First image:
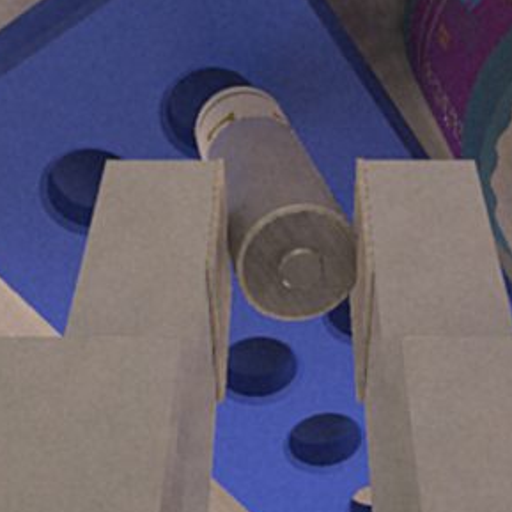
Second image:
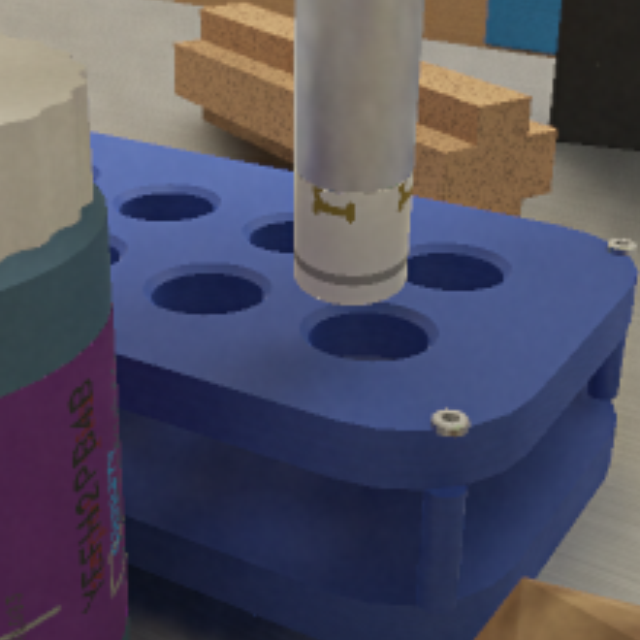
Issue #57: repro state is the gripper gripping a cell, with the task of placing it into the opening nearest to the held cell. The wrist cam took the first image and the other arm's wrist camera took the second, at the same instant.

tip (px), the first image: (240, 129)
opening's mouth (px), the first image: (214, 114)
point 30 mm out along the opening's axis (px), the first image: (218, 208)
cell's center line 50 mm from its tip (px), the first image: (300, 265)
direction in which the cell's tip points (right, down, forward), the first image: [-0.18, -0.38, 0.91]
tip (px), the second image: (350, 275)
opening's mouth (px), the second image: (369, 329)
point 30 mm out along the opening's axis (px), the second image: (378, 108)
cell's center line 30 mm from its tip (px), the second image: (357, 54)
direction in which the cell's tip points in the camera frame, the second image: [0.01, 0.81, 0.58]
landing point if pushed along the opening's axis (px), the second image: (347, 340)
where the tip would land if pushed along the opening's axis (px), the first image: (238, 104)
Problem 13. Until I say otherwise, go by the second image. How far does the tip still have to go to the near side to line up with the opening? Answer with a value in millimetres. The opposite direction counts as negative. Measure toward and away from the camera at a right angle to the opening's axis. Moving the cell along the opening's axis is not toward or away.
-3.4
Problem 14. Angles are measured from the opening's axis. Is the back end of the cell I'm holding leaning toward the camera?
Yes.
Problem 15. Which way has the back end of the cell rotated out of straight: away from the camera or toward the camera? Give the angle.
Toward the camera, 10°
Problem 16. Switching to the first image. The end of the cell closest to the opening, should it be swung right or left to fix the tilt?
It should be swung right.
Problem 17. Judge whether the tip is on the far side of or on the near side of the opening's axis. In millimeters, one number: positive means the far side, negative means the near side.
-1.4
